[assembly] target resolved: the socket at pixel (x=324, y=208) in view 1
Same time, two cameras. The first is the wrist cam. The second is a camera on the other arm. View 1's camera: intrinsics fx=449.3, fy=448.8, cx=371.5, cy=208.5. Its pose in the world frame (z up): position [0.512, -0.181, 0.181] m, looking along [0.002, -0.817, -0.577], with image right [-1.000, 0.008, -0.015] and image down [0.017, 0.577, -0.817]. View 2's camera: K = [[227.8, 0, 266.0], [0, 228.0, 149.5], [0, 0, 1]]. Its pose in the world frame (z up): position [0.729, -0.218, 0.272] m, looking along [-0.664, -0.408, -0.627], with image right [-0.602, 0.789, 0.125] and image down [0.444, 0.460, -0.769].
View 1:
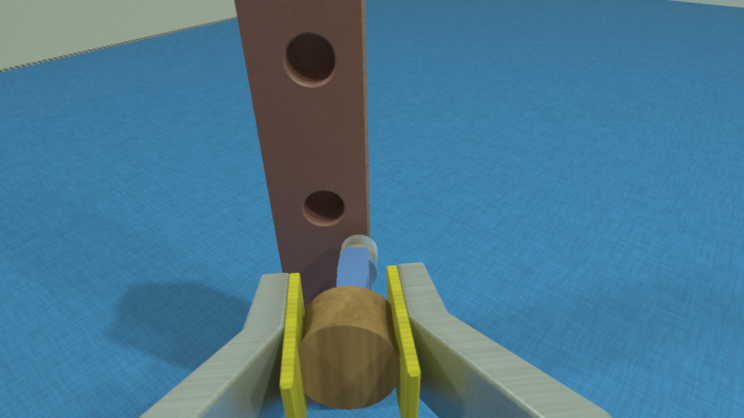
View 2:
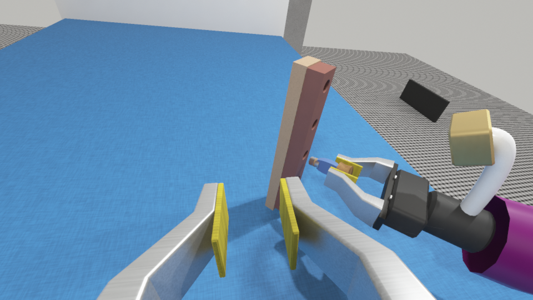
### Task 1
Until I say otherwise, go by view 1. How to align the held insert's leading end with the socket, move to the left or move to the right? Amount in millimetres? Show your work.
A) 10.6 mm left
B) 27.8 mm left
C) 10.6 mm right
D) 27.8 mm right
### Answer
Tip at [359, 250], socket at [324, 208]
Gap along the axis ≈ 5.5 mm
Pushed straight in, it lands at [359, 238]
Its miss has a component of 35.6 px to the right
Scale that way ≈ 3.36 px/mm
Offset = 35.6 / 3.36 = 10.6 mm
Answer: A
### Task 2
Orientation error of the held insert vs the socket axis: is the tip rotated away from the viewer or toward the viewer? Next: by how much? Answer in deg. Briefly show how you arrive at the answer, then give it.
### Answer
Tip at [359, 250]
30 mm back along its center line: [352, 311]
If it were straight, that would be at [362, 331]
The difference has a component of 16.8 px toward the viewer
At about 2.83 px/mm, that's 16.8 / 2.83 = 5.9 mm
Its rear end leans asin(5.9 / 30) = 11° that way, so its tip points away from the viewer
Answer: away, 11°
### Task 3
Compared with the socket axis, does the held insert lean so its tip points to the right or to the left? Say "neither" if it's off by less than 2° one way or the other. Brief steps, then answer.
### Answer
Tip at [359, 250]
30 mm back along its center line: [352, 311]
If it were straight, that would be at [362, 331]
The difference has a component of 10.3 px to the left
At about 4.2 px/mm, that's 10.3 / 4.2 = 2.5 mm
Its rear end leans asin(2.5 / 30) = 5° that way, so its tip points to the right
Answer: right
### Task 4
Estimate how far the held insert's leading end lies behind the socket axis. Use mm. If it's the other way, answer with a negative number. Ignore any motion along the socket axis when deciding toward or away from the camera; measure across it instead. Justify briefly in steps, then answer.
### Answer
View 1: tip at [359, 250], socket at [324, 208]
View 2: tip at [310, 160], socket at [305, 155]
Let g be the gap along the axis, d the offset away from view 1's camera, and s the offset to the right in view 1
s ≈ 10.6 mm
In view 1 it looks 11.4 mm out along the axis: 0.58 g + 0.81 d - 0.06 s = 11.4
In view 2 it looks 8.8 mm out along the axis: 0.97 g + 0.13 d + 0.19 s = 8.8
Solving: g = 5.5 mm, d = 10.9 mm
Answer: 10.9
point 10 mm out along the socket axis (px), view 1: [322, 230]
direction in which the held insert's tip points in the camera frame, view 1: [0.03, -0.40, 0.92]
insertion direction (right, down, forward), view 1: [-0.04, -0.58, 0.82]
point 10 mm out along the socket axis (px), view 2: [312, 159]
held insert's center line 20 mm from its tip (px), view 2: [325, 166]
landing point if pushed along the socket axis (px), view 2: [306, 158]
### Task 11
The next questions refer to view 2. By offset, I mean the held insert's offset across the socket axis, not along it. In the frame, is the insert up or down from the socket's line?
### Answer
It's down from the line in the frame.
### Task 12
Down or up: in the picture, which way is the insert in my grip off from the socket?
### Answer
down
